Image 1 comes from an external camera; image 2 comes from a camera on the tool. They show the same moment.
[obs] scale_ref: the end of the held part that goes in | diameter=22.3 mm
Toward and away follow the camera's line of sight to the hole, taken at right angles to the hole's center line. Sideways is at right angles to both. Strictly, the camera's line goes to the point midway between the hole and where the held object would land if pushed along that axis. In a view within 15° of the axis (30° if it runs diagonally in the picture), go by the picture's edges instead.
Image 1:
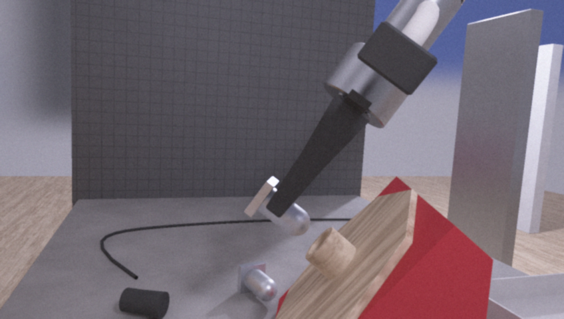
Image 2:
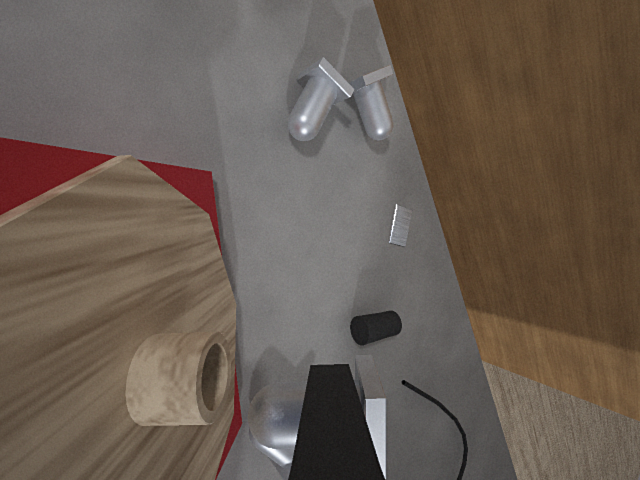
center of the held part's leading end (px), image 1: [307, 230]
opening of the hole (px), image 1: [318, 242]
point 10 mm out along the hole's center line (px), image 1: [308, 233]
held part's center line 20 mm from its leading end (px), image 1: [287, 214]
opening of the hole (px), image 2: [215, 375]
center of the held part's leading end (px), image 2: [249, 415]
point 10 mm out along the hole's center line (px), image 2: [242, 374]
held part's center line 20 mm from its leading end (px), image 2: [302, 413]
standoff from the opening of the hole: 9 mm
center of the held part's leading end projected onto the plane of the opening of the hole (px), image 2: [224, 415]
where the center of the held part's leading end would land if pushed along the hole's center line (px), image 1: [315, 238]
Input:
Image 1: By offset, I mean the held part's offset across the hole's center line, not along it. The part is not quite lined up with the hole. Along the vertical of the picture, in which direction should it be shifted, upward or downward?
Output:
Downward
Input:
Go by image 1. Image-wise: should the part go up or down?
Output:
Down
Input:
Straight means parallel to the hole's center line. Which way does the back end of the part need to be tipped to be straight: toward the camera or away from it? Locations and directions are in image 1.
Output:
The back end needs to be tipped toward the camera.
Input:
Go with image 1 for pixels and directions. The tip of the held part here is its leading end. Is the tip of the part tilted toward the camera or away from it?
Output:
toward
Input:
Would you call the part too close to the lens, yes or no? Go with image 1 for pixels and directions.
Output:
No
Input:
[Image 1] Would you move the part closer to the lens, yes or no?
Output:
Yes
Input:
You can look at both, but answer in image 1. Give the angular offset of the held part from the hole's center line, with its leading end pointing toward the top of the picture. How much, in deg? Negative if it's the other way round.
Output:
4
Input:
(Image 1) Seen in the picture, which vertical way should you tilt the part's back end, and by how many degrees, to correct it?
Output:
Up, 4°
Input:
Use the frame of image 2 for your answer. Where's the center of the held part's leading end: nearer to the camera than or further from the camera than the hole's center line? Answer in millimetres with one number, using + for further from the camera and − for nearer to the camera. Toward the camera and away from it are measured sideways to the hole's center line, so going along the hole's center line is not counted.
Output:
12
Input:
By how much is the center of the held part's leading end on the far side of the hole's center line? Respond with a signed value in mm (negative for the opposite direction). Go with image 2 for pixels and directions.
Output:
12
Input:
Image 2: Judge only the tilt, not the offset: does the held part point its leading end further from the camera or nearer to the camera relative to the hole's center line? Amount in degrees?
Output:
6 degrees nearer
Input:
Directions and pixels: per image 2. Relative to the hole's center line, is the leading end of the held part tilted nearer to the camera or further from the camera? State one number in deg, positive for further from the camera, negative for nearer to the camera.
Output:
-6
